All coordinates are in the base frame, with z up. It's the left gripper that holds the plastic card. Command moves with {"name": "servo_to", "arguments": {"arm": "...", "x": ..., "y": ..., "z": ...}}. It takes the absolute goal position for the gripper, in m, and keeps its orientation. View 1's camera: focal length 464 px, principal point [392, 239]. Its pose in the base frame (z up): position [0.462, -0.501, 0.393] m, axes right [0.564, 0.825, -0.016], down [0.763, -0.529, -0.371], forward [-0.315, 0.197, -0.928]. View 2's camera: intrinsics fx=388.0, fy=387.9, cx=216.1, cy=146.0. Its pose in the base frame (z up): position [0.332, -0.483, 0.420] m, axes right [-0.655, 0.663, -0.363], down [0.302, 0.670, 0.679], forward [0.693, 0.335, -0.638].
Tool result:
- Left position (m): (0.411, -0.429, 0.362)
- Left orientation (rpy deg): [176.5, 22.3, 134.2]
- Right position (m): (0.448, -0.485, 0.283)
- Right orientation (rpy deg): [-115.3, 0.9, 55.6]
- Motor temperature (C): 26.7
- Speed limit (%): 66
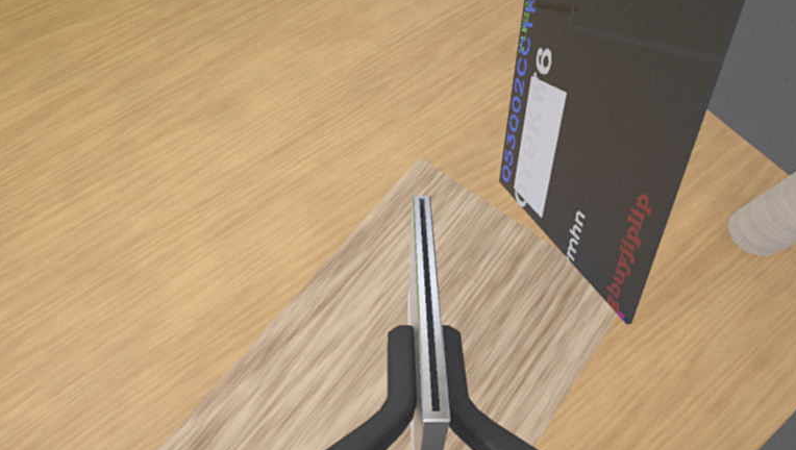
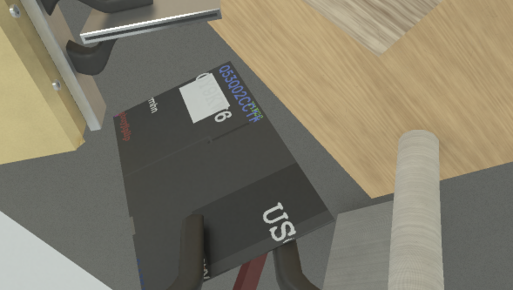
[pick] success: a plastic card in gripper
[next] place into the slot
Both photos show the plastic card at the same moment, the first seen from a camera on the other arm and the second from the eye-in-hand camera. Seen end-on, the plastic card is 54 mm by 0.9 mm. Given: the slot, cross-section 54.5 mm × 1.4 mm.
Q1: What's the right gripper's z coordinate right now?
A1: 0.283
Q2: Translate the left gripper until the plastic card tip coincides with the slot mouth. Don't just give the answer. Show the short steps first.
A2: Now at (0.411, -0.429, 0.362)
Move by (-0.007, -0.023, -0.008)
x: 0.411 - 0.007 = 0.404
y: -0.429 - 0.023 = -0.452
z: 0.362 - 0.008 = 0.354
Final answer: {"name": "servo_to", "arguments": {"arm": "left", "x": 0.404, "y": -0.452, "z": 0.354}}
